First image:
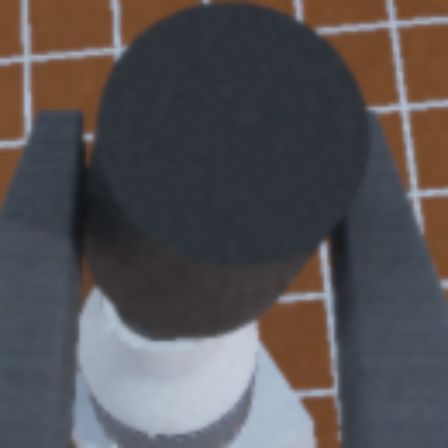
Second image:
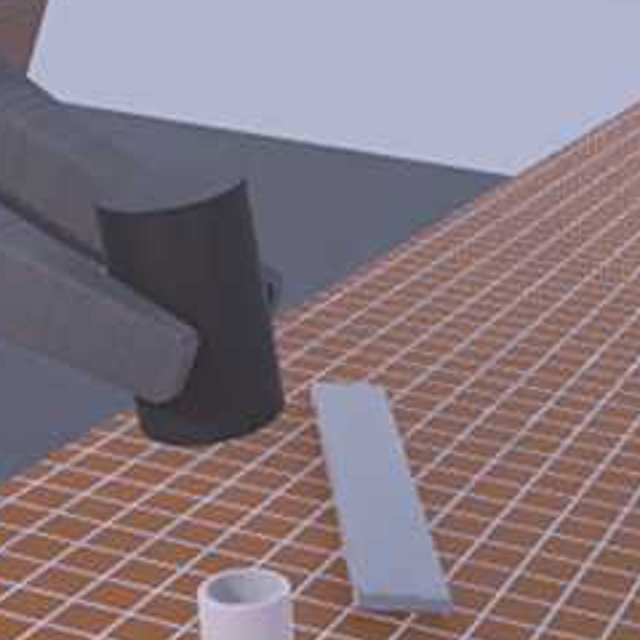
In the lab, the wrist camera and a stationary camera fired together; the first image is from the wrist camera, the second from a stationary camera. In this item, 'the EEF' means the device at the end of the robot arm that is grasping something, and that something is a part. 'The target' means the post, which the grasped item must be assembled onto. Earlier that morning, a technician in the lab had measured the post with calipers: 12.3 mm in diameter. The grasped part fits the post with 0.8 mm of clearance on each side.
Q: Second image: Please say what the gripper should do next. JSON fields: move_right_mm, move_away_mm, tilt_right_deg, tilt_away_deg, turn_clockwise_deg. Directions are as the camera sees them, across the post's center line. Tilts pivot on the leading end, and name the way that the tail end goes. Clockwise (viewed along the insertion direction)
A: {"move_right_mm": 2.2, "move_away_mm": 2.1, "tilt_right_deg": 6, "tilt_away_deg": 3, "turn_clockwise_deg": 0}
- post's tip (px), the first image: (163, 289)
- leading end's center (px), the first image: (191, 227)
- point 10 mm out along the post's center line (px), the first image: (160, 263)
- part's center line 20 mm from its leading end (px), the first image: (217, 169)
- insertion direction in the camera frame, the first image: [0.00, 0.37, 0.93]
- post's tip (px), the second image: (244, 587)
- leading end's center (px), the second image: (213, 414)
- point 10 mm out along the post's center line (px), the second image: (238, 518)
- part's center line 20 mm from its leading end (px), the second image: (184, 267)
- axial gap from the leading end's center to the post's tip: 25 mm
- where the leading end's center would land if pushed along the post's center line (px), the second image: (227, 595)
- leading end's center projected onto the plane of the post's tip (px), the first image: (193, 298)
